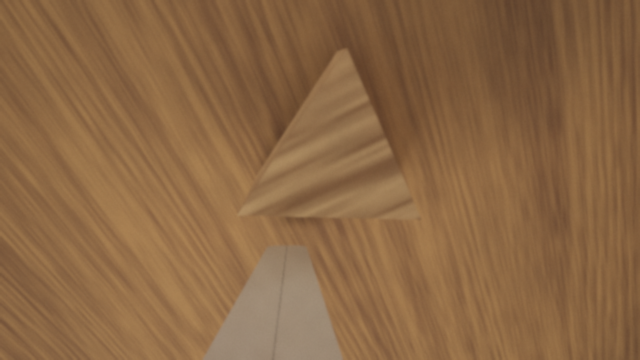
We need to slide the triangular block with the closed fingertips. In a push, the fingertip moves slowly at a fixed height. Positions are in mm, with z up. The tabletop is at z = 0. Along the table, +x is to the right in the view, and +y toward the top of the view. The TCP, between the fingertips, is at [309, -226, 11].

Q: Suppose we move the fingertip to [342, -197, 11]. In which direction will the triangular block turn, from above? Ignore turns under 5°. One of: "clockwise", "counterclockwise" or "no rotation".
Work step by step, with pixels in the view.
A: The push goes from [287, 251] to [383, 176].
In the view, it goes mostly right.
The center of mass is at [331, 151].
The push's line passes below the center of mass.
Pushing right, below the center of mass, turns it counterclockwise.
Answer: counterclockwise

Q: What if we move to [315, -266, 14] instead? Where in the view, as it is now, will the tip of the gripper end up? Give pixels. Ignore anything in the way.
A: [304, 338]

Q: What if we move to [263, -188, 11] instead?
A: [141, 152]
